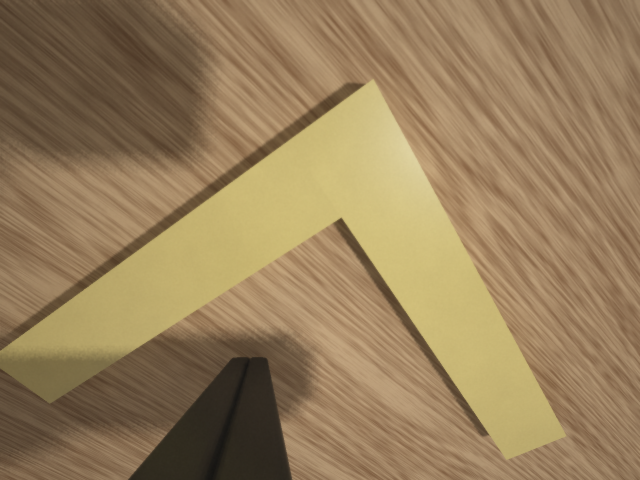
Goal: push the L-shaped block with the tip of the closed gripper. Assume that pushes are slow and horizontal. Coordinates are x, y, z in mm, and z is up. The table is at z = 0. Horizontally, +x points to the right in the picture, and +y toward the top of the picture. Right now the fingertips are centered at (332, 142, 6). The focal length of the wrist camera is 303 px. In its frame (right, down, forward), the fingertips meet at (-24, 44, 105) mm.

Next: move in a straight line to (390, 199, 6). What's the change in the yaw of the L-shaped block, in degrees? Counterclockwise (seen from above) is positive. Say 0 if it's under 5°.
0

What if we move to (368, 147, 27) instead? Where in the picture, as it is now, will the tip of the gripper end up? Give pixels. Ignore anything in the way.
(365, 407)
